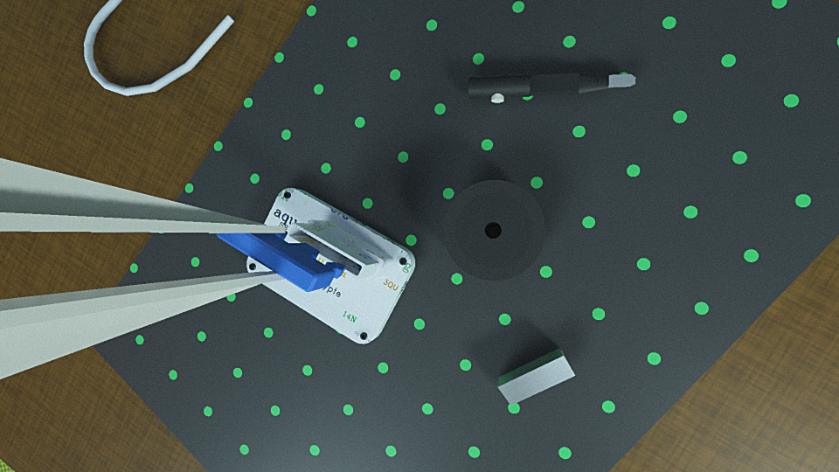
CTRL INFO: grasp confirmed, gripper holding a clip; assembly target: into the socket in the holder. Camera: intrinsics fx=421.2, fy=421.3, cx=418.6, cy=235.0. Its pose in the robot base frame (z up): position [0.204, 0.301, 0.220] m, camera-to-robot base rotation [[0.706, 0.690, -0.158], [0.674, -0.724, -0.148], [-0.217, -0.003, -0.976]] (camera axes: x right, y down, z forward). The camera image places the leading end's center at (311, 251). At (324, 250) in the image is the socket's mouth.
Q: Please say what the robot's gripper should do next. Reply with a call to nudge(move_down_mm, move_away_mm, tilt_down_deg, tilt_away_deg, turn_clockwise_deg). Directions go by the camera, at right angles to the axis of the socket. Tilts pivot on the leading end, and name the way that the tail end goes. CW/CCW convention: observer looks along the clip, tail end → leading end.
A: nudge(0.1, -0.2, 0, 0, 0)
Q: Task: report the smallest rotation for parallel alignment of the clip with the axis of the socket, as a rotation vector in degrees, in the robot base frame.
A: [0, 0, 0]
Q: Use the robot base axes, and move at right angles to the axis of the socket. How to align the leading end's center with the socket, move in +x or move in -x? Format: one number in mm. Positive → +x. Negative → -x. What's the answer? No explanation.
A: 0.2
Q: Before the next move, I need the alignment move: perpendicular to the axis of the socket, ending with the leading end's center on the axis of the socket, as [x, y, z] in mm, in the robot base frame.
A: [0.2, 0.1, 0.0]
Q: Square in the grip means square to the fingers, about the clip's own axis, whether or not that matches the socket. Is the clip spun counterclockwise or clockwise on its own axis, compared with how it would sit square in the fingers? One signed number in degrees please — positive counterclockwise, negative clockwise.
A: -28
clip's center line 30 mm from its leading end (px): (270, 254)
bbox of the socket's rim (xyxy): [288, 225, 362, 276]
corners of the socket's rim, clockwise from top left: (292, 225), (362, 266), (357, 276), (288, 235)
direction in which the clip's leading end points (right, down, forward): [0.22, 0.00, 0.98]
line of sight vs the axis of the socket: 25°
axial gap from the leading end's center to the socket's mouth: 12.5 mm
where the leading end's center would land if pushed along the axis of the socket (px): (324, 250)
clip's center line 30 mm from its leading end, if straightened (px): (270, 254)
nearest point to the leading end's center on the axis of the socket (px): (311, 251)
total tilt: 0°
